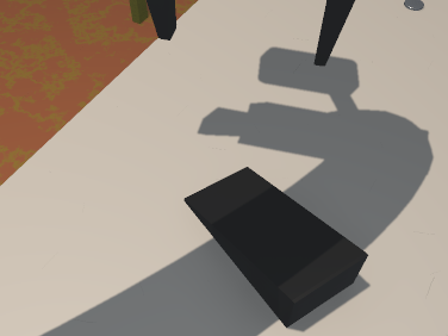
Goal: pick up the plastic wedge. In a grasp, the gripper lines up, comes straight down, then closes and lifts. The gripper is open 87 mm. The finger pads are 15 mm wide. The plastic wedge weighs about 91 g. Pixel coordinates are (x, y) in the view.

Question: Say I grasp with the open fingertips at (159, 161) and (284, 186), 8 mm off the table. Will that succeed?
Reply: No
